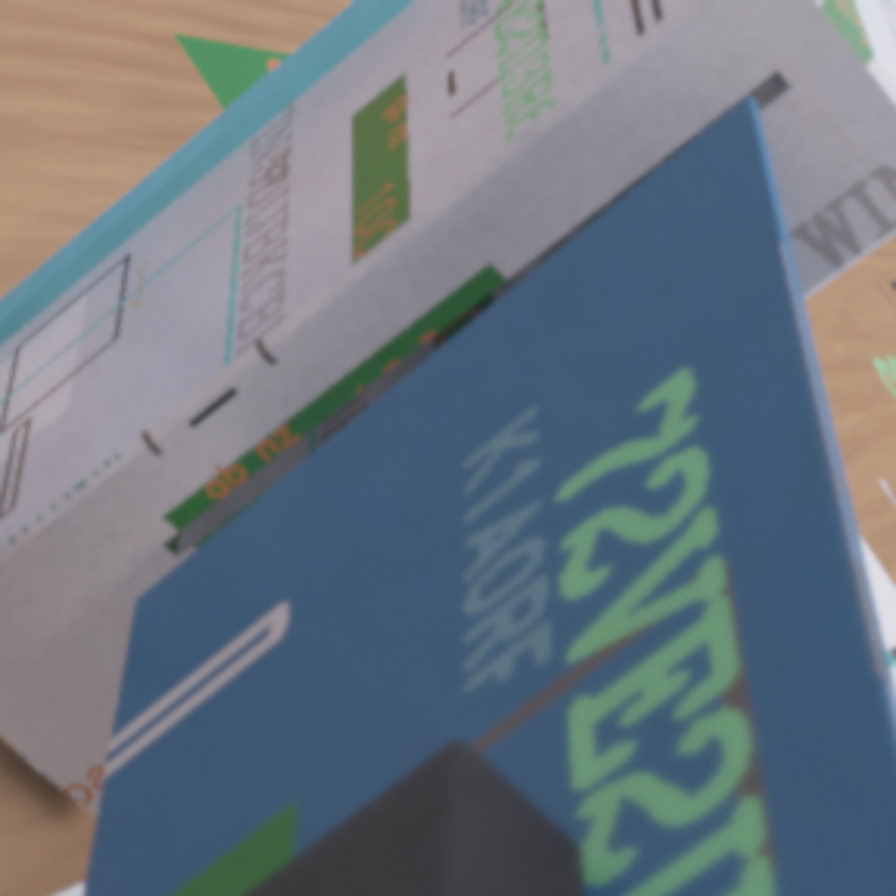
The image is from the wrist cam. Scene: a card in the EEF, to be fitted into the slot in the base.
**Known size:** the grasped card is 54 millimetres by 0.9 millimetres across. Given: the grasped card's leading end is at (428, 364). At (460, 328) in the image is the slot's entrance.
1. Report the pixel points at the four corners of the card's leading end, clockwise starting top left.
(149, 586), (730, 107), (739, 117), (159, 594)

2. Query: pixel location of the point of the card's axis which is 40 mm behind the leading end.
(422, 696)

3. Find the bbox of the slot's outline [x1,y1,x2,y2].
[170, 77, 781, 552]

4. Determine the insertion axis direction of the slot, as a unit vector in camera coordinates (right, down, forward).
[-0.02, -0.61, 0.79]

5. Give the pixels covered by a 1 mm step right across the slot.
14.6

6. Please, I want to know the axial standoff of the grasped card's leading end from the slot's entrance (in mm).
9 mm

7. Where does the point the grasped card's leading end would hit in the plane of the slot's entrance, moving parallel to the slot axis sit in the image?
(425, 303)

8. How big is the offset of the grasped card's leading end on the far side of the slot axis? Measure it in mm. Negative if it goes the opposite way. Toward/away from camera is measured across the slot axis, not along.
-2

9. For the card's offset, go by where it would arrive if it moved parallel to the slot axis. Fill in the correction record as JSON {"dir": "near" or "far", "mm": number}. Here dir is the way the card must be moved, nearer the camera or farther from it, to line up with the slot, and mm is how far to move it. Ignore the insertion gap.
{"dir": "far", "mm": 2}

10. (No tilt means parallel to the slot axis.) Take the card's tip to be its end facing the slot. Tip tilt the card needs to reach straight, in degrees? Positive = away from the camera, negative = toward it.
-2°

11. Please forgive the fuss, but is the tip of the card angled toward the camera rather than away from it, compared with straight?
No

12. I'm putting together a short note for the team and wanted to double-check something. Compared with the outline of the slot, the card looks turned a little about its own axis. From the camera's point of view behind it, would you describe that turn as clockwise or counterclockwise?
Counterclockwise

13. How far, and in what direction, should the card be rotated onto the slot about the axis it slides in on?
2 degrees clockwise

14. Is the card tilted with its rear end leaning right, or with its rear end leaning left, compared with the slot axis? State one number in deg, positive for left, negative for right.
1

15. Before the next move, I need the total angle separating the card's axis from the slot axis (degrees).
3°
